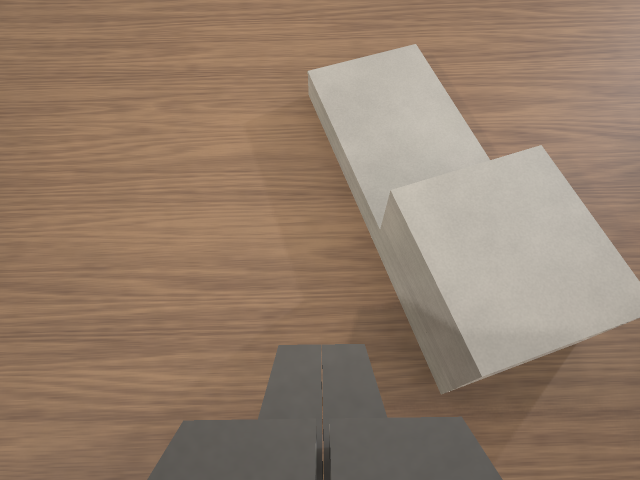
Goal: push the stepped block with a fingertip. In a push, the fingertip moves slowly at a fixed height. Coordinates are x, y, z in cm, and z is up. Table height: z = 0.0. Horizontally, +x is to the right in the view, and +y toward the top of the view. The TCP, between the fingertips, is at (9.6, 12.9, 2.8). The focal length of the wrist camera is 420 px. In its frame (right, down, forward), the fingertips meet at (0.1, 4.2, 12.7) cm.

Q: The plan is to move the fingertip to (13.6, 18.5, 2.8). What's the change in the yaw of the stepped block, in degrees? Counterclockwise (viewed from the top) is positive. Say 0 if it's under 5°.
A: 0
